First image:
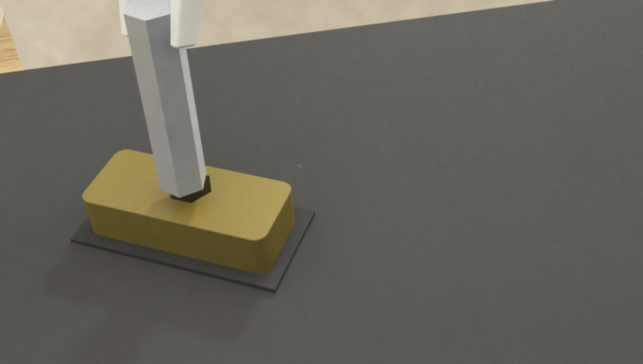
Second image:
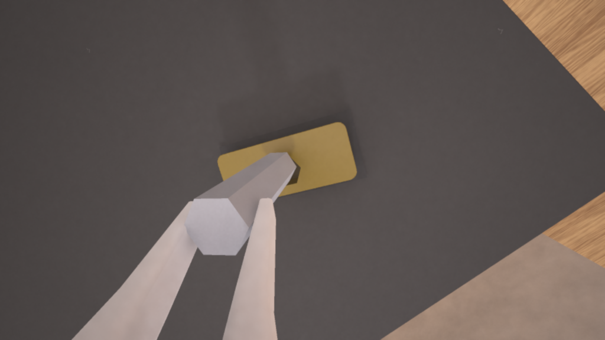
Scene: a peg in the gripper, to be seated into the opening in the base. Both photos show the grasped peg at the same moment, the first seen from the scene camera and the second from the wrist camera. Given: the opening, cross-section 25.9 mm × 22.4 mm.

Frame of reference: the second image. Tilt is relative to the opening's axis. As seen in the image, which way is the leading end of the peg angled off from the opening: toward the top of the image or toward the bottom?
top

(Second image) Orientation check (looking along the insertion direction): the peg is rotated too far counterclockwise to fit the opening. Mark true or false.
False

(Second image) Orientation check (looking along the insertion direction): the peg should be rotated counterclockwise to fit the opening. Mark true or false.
True

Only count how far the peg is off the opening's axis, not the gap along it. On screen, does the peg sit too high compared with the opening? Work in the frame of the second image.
Yes

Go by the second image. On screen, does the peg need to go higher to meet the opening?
No
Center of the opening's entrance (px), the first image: [189, 186]
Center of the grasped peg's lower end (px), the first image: [183, 181]
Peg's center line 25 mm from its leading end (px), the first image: [176, 143]
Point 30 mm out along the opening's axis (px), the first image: [180, 144]
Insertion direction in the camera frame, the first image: [0.05, 0.74, 0.67]
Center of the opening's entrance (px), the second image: [285, 171]
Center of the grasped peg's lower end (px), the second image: [279, 167]
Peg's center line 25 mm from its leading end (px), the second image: [271, 175]
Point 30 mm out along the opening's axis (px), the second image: [275, 180]
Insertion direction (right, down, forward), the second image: [0.15, -0.19, 0.97]
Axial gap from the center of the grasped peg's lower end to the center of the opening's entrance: 8.9 mm
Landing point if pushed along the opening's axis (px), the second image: [282, 165]
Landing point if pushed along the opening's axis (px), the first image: [186, 193]
